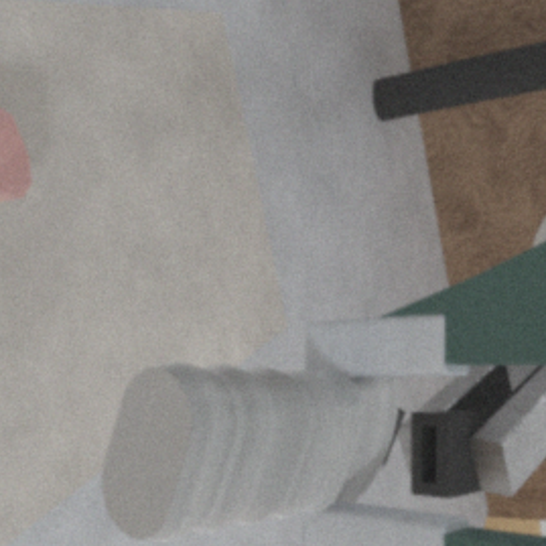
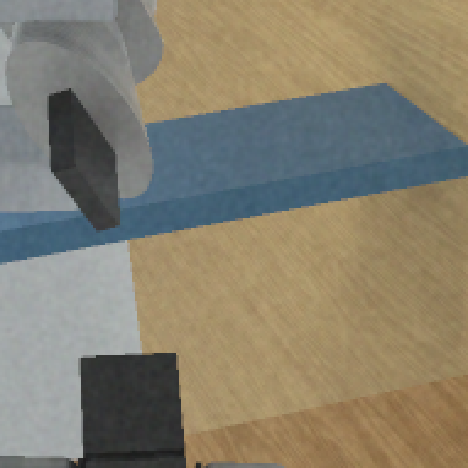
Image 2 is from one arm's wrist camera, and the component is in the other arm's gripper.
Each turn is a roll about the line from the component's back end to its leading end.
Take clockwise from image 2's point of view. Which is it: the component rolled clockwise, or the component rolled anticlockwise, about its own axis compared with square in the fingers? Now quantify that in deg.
anticlockwise, 23 degrees
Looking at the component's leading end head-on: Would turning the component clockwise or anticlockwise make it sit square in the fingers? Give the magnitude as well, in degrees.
clockwise, 23 degrees
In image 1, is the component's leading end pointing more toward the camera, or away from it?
away
